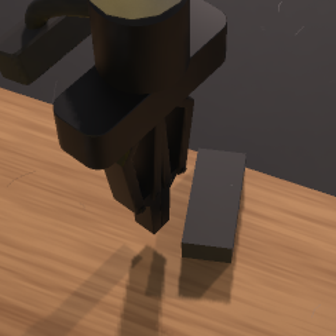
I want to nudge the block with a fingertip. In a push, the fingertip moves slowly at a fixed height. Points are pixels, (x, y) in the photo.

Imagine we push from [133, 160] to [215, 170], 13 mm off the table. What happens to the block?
It slides, and turns clockwise by about 30° (seen from above).
